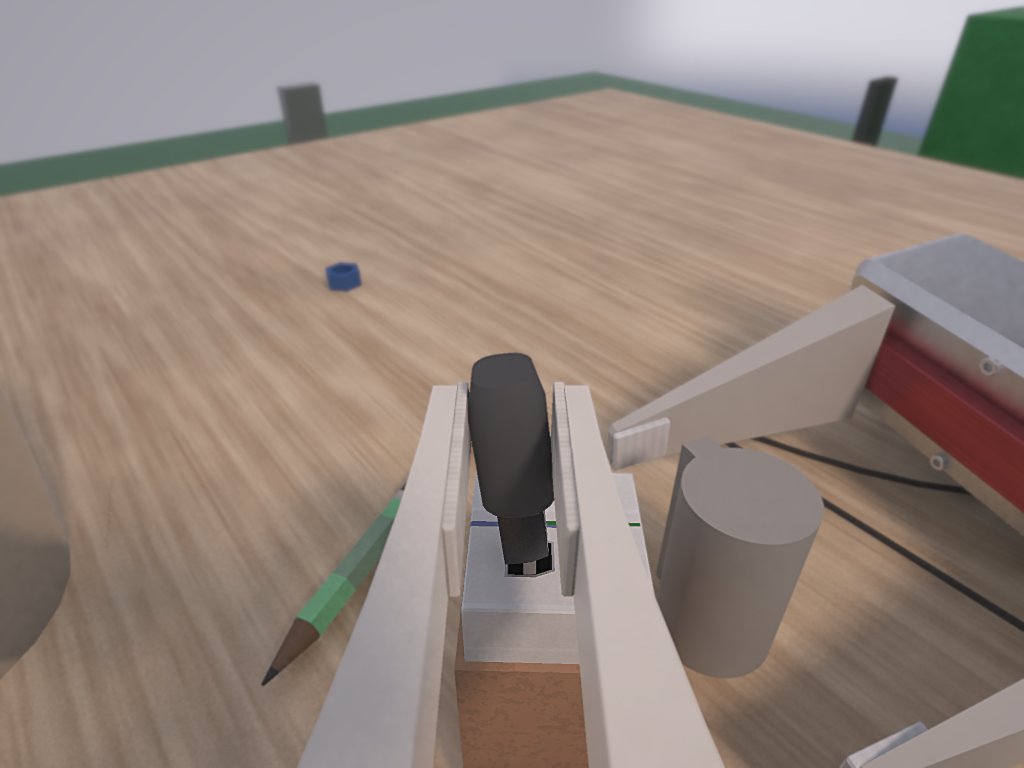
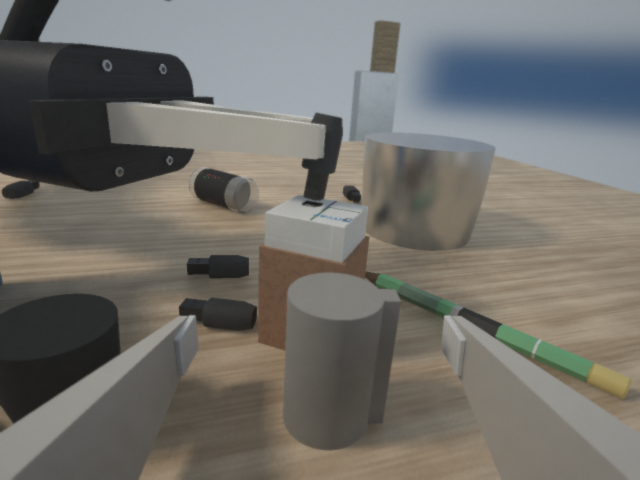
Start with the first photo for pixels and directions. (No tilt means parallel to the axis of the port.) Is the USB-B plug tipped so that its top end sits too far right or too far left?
left
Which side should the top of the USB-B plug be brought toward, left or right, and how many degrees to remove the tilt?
Right, 7°
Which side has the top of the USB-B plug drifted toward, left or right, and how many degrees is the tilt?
Left, 7°
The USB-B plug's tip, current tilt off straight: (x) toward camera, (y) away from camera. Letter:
x
